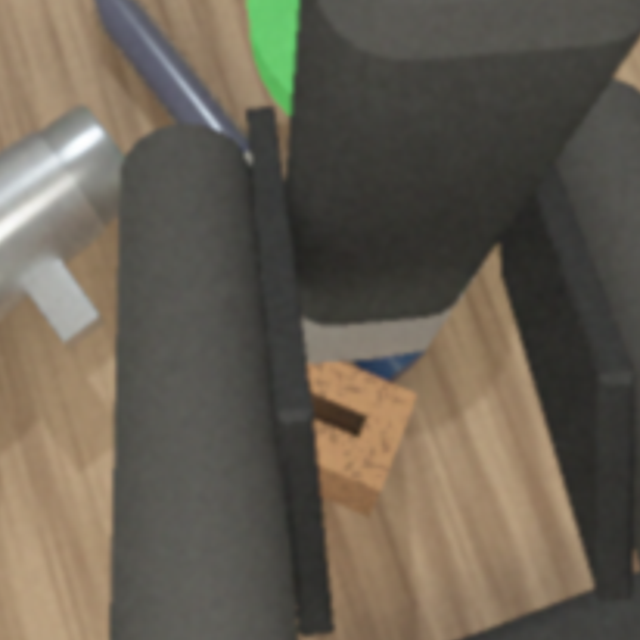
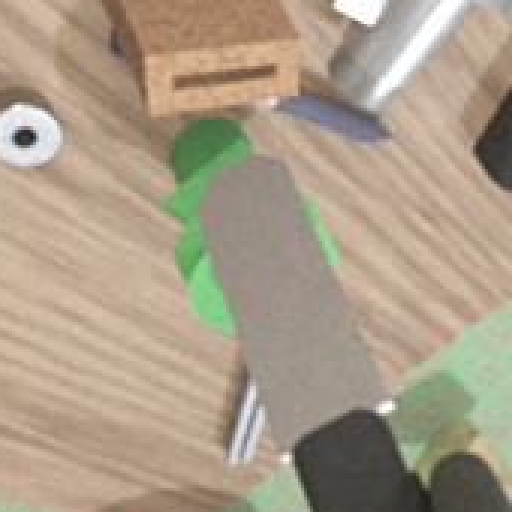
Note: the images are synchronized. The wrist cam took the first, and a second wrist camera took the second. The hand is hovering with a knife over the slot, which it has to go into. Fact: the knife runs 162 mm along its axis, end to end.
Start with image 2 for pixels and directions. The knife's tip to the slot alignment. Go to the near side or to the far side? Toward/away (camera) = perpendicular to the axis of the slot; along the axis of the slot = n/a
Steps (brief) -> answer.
Tip at (230, 164), slot at (224, 77)
Gap along the axis ≈ 21.9 mm
Pushed straight in, it lands at (200, 98)
Its miss has a component of 8.5 px to the far side
Scale that way ≈ 3.83 px/mm
Offset = 8.5 / 3.83 = 2.2 mm
Answer: Near side
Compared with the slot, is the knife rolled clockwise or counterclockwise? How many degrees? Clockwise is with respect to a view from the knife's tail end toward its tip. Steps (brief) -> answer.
Across its tip, its midline runs from (210, 175) to (251, 152)
Matched to the slot, that would run from (207, 166) to (253, 161)
So it's rolled about 28° counterclockwise
Answer: Counterclockwise, 28°
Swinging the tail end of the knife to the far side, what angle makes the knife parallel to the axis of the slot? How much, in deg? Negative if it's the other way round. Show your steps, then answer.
If it were straight, the knife would be seen about 43° from end-on
It's seen about 41° from end-on
Its tail end leans 43 - 41 = 2° to the near side, so its tip points to the far side
Answer: +2
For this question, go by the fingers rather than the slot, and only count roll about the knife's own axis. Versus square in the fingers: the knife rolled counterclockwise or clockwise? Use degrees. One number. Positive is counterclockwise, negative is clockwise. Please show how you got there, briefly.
Across its tip, its midline runs from (210, 175) to (251, 152)
Square in the fingers, that would run from (210, 175) to (250, 152)
So it's rolled about 1° clockwise
Answer: -1
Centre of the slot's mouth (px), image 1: (289, 396)
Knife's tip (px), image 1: (338, 357)
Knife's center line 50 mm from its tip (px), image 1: (359, 297)
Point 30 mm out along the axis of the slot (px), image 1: (287, 362)
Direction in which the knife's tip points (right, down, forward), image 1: [-0.02, 0.32, 0.95]
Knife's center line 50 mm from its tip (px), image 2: (299, 339)
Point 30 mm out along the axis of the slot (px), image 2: (268, 168)
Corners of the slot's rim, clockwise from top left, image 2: (172, 77), (275, 63), (275, 78), (172, 91)
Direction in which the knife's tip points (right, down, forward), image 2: [-0.33, -0.80, 0.50]
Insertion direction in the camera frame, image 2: [-0.37, -0.80, 0.46]
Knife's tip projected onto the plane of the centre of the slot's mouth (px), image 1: (335, 382)
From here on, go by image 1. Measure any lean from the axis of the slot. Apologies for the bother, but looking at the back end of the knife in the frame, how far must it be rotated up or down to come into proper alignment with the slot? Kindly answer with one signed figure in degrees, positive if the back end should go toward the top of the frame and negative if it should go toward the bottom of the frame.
+2°
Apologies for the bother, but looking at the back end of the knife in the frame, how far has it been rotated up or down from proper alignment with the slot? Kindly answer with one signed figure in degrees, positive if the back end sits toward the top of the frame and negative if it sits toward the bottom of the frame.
-2°
